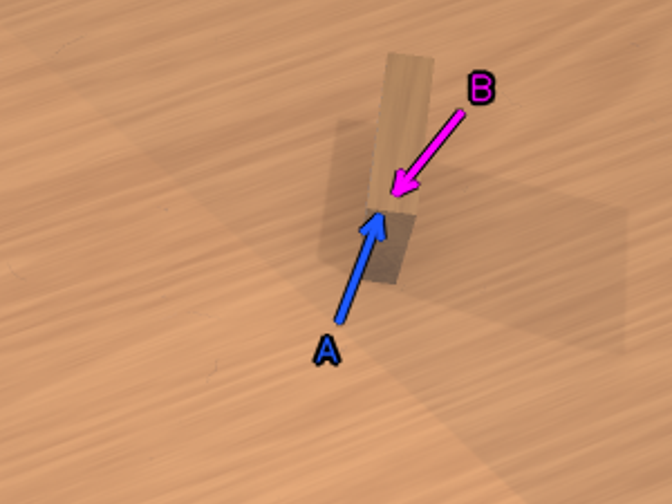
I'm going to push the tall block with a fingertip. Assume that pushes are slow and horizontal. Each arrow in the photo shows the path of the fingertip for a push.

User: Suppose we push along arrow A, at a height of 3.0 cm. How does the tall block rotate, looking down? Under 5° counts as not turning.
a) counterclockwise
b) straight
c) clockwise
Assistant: b
